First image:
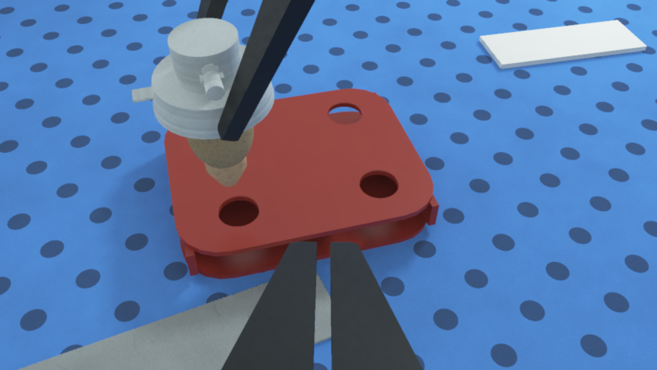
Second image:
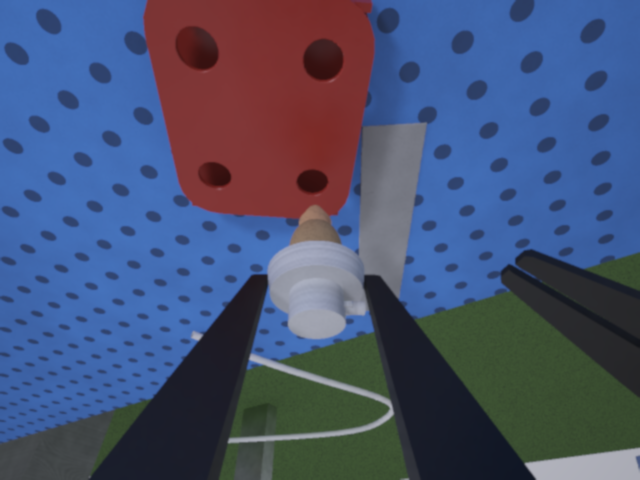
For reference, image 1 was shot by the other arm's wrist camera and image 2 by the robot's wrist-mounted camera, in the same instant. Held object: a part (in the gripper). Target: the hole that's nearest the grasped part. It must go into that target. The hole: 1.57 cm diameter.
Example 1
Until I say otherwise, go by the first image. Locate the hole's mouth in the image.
(238, 210)
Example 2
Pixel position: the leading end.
(229, 180)
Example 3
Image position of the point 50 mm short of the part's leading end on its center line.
(208, 64)
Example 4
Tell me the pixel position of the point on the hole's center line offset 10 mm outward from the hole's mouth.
(236, 192)
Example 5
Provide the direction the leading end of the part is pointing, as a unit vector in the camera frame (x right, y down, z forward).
[0.01, 0.69, 0.72]
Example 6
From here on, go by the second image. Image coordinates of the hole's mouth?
(312, 183)
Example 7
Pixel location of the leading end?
(315, 210)
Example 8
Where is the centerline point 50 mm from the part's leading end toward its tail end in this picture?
(316, 302)
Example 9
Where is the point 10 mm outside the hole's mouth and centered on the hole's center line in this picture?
(312, 195)
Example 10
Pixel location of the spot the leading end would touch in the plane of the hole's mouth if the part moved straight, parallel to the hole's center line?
(315, 186)
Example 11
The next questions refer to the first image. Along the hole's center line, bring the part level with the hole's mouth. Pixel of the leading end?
(234, 214)
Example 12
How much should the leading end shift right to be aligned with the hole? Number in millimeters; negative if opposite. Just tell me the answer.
+1.8
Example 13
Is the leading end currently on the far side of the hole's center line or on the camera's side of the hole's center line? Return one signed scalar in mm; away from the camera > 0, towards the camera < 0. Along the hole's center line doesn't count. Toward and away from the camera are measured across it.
-1.7
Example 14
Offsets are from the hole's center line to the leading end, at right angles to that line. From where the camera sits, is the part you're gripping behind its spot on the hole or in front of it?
In front
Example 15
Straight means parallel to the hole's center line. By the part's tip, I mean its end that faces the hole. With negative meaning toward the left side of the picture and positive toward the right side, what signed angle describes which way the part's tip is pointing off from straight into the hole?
+2°
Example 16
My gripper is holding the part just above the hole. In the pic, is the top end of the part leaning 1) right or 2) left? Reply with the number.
2
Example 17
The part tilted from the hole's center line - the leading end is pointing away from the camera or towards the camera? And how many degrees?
away, 1°
